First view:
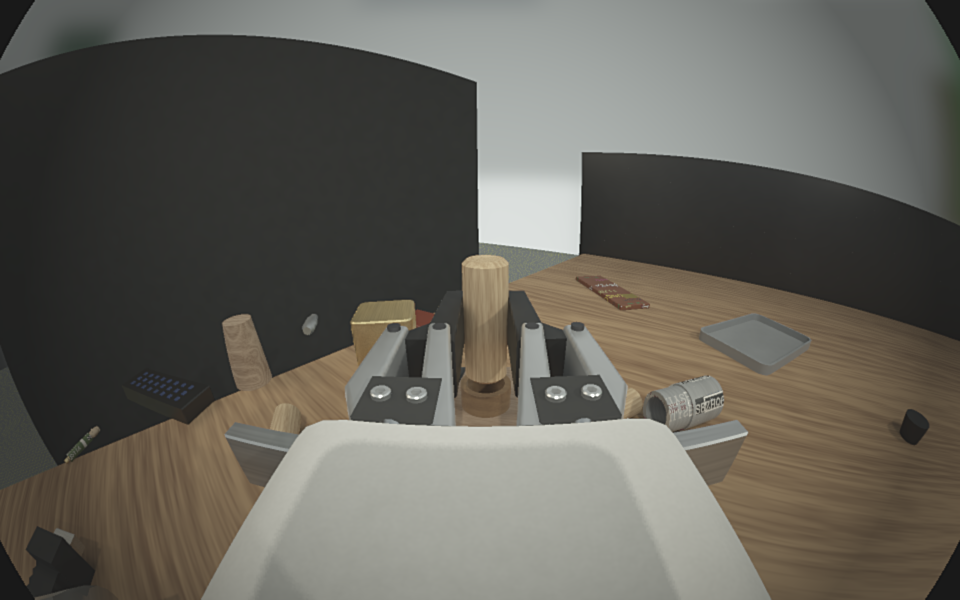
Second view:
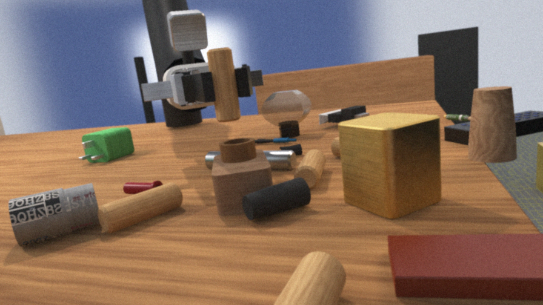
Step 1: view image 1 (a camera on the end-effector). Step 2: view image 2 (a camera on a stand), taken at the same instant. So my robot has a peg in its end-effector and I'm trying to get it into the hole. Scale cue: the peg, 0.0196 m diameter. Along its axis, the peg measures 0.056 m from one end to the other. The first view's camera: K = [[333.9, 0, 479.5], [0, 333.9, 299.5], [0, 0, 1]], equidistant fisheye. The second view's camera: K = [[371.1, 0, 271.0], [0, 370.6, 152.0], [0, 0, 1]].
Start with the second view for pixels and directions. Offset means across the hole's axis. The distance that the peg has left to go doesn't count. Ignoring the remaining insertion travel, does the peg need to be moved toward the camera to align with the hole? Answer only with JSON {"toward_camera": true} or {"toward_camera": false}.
{"toward_camera": true}

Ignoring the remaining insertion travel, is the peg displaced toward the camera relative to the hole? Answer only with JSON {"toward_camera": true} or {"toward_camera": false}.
{"toward_camera": false}
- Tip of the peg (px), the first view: [486, 375]
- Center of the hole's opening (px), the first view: [485, 382]
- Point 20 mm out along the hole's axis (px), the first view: [485, 350]
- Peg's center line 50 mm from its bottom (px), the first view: [485, 273]
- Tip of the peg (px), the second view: [229, 120]
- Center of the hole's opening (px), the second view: [236, 141]
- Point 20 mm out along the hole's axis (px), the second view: [233, 115]
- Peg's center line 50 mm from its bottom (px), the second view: [219, 56]
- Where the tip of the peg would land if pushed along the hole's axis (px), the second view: [231, 138]
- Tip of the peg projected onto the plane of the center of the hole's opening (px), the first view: [486, 400]

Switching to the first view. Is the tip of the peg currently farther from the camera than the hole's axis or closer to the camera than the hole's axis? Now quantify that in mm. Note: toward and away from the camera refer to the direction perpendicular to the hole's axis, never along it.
Closer, 16.2 mm

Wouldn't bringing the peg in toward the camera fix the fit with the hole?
No
